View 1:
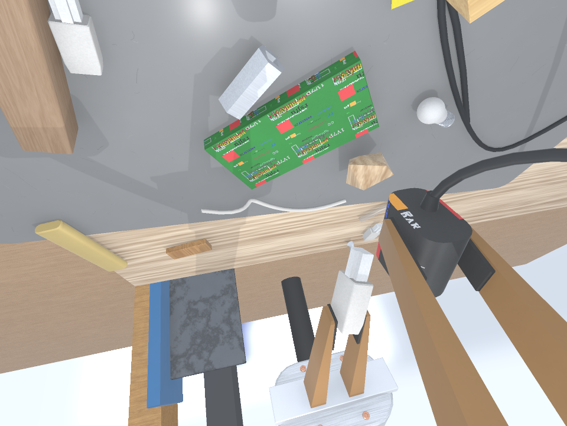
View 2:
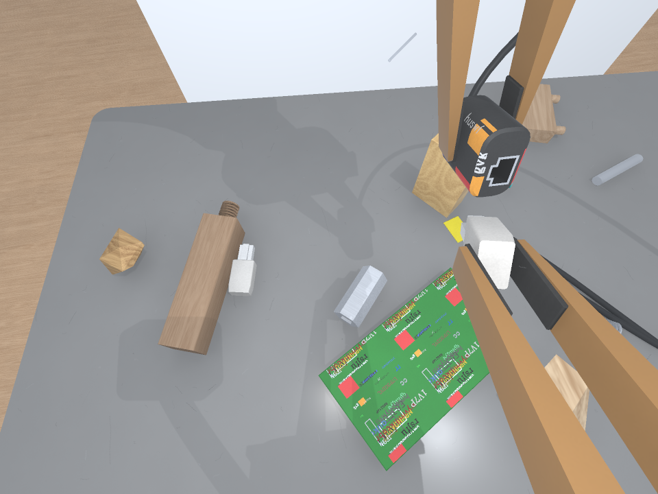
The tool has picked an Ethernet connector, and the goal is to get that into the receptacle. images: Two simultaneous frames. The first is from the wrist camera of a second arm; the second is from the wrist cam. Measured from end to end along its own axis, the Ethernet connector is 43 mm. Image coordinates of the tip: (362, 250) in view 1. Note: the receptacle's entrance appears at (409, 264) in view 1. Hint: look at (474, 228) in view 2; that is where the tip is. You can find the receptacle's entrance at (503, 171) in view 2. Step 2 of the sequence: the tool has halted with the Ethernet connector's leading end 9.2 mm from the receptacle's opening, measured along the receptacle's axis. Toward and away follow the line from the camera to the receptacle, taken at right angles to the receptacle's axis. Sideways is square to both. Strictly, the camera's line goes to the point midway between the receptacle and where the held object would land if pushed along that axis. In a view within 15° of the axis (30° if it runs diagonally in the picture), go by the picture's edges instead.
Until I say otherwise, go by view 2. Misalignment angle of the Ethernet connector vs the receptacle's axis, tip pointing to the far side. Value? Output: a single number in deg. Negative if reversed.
+33
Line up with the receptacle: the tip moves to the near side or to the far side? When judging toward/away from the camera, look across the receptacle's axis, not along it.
Near side
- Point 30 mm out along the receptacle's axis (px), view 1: (395, 303)
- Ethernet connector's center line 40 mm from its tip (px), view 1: (344, 319)
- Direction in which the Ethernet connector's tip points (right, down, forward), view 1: [0.20, -0.97, -0.15]
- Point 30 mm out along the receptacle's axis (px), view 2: (546, 216)
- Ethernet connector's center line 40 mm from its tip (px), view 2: (491, 261)
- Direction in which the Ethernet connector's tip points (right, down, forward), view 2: [0.25, -0.33, 0.91]
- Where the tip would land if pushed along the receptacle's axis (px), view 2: (465, 215)
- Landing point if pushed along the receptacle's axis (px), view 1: (364, 237)
